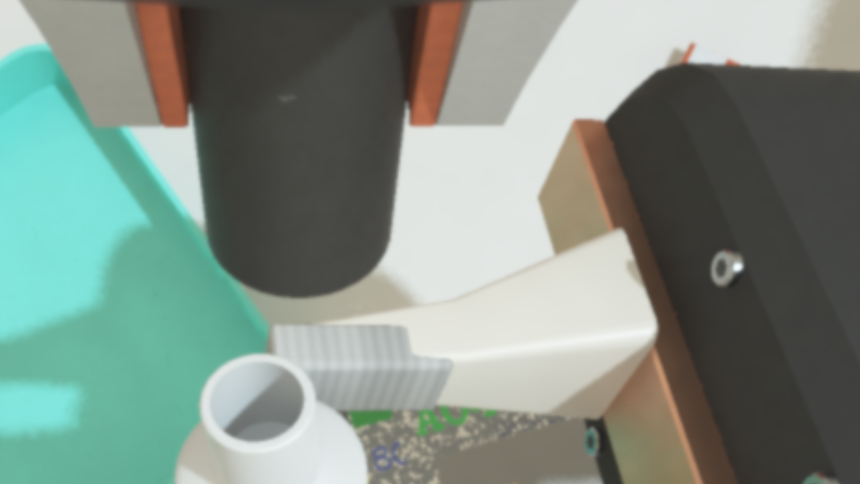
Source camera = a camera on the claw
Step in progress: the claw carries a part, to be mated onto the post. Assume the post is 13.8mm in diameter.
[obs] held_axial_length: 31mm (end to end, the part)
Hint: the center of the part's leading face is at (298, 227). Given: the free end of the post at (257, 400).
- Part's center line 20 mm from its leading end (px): (298, 59)
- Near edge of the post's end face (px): (262, 450)
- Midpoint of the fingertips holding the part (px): (298, 90)
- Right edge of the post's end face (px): (314, 393)
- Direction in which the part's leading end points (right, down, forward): [0.01, 0.50, 0.87]
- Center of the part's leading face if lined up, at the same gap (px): (235, 285)
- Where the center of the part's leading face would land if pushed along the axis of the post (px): (309, 348)
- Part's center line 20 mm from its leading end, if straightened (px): (284, 62)
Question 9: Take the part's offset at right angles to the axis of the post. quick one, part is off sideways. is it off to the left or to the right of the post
to the right
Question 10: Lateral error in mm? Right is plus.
7.1 mm
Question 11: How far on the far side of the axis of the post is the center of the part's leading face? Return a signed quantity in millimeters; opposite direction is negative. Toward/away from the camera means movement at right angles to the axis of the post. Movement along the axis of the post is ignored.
6.4
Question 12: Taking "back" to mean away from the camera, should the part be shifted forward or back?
forward
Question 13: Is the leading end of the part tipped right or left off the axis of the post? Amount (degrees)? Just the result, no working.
Left, 4 degrees
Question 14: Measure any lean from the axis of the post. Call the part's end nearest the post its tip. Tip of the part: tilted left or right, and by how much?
Left by 4°
